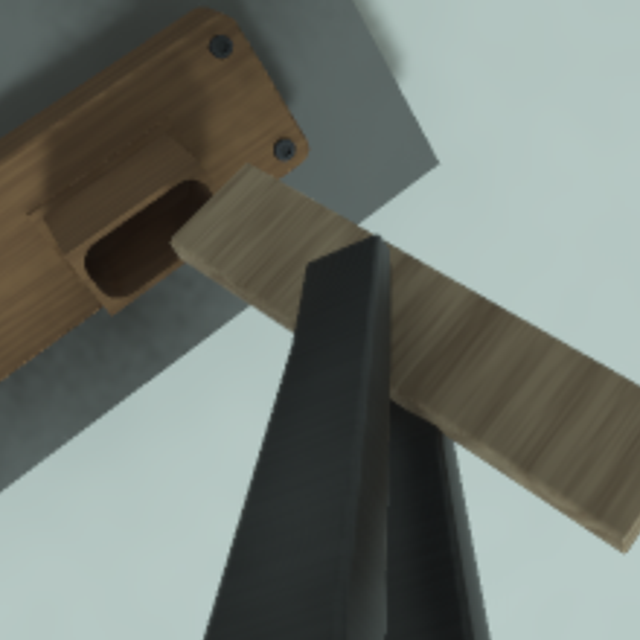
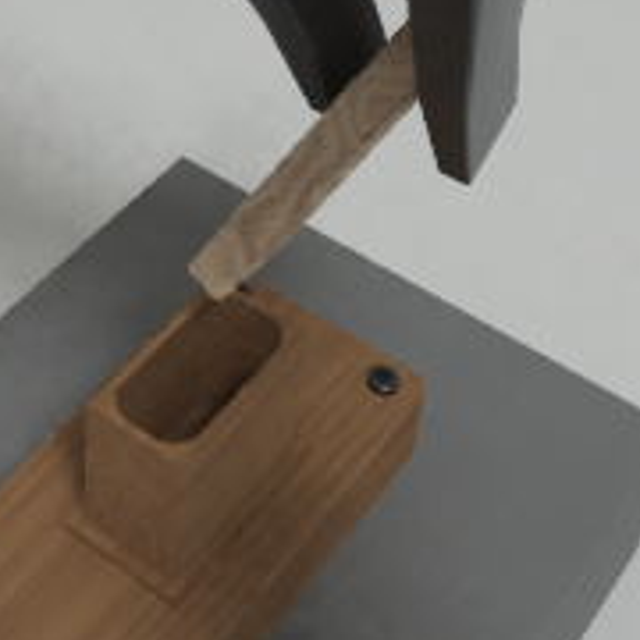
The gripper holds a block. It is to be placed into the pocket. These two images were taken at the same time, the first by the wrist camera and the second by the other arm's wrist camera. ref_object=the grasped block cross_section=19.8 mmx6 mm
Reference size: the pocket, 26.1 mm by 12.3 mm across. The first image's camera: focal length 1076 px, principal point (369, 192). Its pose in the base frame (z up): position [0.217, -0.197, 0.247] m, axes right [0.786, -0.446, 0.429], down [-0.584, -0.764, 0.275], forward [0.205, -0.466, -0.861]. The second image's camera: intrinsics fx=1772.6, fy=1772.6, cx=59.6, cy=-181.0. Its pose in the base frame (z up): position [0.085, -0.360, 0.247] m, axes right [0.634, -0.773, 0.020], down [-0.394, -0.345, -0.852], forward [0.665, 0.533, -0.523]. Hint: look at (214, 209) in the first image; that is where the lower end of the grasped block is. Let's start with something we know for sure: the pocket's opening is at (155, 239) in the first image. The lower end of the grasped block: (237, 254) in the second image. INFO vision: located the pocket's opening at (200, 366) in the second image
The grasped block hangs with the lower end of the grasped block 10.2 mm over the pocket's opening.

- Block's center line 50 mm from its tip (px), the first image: (442, 350)
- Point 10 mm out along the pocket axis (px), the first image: (170, 257)
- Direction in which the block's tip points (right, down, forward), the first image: [-0.75, -0.41, 0.52]
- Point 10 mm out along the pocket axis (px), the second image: (205, 312)
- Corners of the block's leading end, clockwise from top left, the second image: (184, 268), (256, 208), (288, 241), (217, 303)
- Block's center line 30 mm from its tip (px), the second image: (367, 111)
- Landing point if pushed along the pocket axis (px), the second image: (232, 309)
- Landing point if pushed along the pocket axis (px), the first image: (197, 193)

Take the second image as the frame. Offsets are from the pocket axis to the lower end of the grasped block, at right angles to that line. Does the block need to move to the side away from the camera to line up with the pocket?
No

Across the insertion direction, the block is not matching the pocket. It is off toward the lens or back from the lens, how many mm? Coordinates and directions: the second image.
Back from the lens, 10.5 mm.

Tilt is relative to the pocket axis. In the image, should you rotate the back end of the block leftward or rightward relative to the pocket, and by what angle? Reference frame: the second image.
Leftward, 28°

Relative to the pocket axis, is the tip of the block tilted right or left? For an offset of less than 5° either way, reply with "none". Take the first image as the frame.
Left
